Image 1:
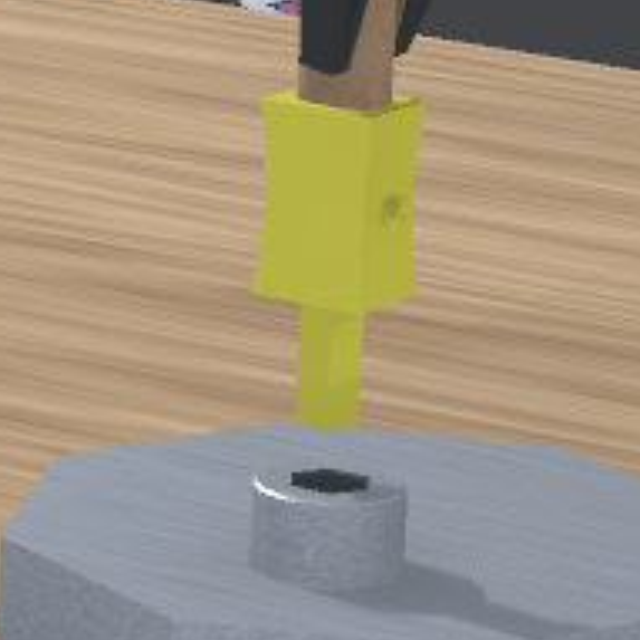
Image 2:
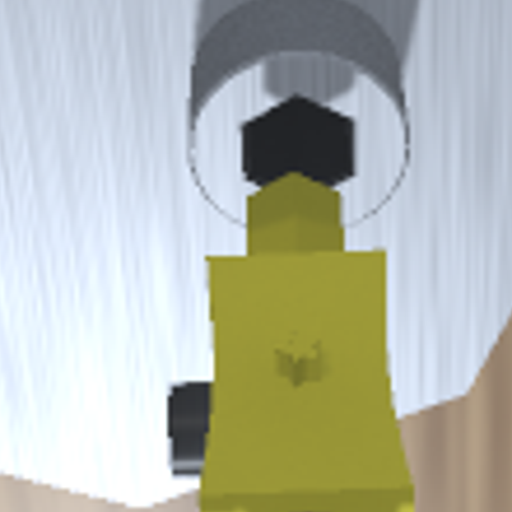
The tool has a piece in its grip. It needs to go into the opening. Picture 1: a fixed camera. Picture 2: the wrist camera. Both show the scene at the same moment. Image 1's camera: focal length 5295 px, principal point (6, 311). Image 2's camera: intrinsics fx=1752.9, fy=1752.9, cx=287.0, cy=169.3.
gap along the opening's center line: 8 mm
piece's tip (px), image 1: (326, 419)
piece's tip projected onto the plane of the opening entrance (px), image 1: (323, 478)
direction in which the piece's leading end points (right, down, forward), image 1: [-0.04, 0.97, 0.25]
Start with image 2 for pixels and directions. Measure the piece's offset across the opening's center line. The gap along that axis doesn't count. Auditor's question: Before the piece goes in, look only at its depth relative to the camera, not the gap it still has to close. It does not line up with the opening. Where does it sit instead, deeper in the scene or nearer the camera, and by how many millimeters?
Deeper in the scene, 1 mm
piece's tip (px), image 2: (294, 214)
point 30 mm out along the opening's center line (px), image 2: (309, 378)
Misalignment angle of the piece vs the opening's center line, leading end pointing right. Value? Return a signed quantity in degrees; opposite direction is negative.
0
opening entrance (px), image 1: (330, 481)
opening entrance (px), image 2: (299, 150)
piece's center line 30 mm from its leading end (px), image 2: (304, 466)
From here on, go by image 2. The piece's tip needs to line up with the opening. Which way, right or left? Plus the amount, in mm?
right, 1 mm
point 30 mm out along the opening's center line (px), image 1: (343, 246)
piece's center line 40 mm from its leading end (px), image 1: (343, 103)
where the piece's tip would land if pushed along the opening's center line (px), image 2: (292, 163)
